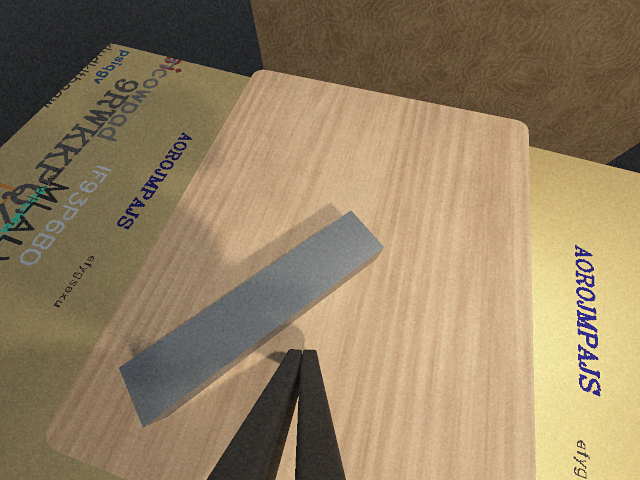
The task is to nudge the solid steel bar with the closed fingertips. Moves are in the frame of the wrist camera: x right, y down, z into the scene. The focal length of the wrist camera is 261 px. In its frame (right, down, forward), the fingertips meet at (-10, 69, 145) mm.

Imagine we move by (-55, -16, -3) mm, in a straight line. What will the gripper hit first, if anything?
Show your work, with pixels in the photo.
Path of the gripper's tip: (302, 364) to (201, 338)
Height above the table: 13 mm to 22 mm
After 18 mm, a finger hits the solid steel bar at (258, 341).
Answer: The solid steel bar

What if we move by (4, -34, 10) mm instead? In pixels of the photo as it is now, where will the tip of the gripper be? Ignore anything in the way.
(309, 299)
